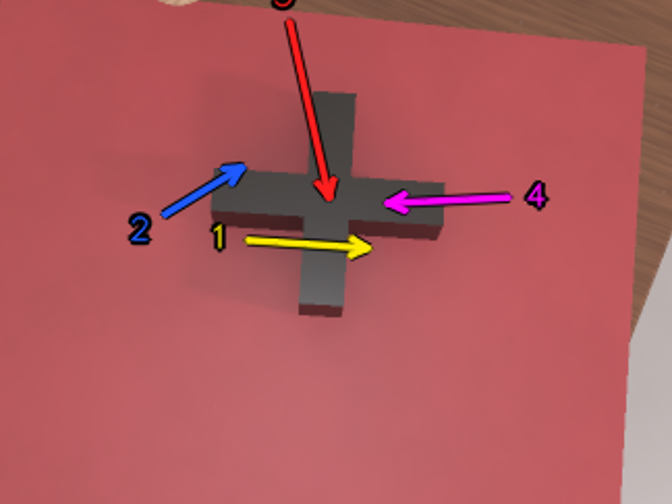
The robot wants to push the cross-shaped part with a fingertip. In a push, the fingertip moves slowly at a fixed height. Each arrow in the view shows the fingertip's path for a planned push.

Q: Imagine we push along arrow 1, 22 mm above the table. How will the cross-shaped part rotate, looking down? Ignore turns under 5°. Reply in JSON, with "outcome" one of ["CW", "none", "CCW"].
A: {"outcome": "CCW"}

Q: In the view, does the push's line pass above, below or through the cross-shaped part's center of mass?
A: Below it

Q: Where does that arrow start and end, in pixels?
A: From (248, 240) to (367, 248)
